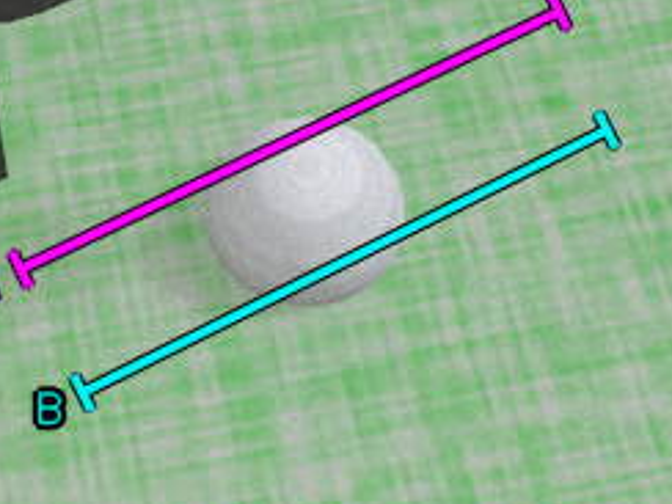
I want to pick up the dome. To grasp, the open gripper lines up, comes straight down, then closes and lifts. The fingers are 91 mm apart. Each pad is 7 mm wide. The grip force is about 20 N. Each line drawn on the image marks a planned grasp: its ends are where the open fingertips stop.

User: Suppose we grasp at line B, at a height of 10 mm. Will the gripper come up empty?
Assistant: Yes
